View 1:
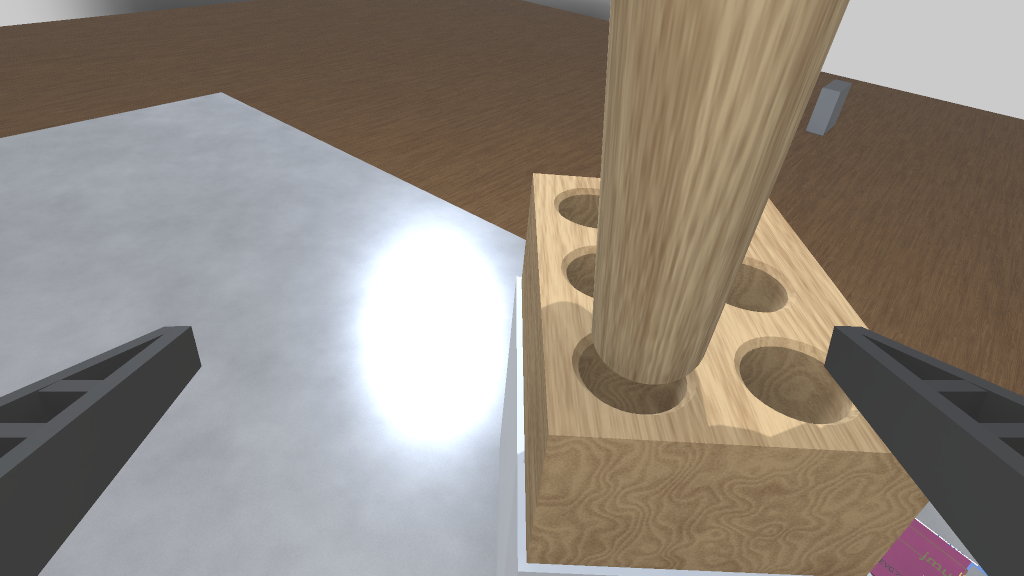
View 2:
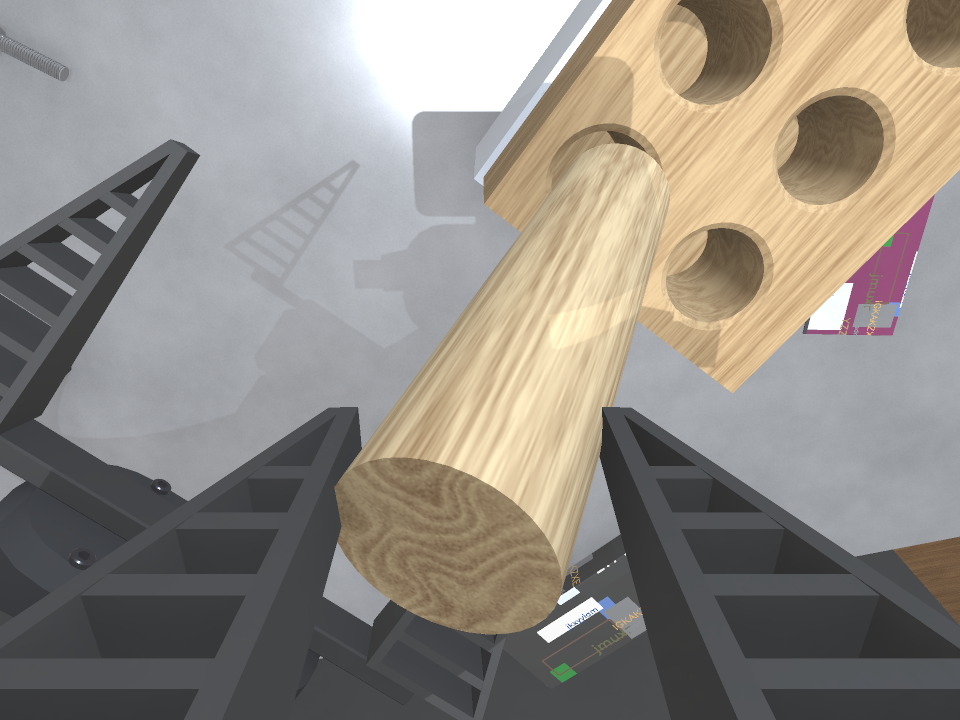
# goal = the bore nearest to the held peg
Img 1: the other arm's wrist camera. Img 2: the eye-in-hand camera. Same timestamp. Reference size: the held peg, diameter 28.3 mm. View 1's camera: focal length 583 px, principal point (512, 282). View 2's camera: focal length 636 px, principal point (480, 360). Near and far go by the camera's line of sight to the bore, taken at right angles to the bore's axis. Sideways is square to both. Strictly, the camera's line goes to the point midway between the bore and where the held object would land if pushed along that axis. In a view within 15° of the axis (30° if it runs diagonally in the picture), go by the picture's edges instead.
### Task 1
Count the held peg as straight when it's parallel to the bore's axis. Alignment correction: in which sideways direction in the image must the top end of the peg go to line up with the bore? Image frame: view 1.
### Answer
Right
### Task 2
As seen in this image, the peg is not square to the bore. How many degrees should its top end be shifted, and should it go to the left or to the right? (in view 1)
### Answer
2 degrees, to the right
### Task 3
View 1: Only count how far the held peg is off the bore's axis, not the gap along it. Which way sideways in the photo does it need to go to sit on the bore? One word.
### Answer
left
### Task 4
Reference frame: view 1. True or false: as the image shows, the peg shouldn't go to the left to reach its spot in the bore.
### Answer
False
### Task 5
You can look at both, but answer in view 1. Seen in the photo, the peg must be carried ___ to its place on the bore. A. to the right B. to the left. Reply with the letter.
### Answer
B
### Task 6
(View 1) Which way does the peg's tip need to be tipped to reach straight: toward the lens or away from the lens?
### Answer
Toward the lens, by 22°.
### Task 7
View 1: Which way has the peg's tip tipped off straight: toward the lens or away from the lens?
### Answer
Away from the lens, by 22°.
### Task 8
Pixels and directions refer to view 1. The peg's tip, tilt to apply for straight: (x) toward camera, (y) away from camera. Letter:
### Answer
x
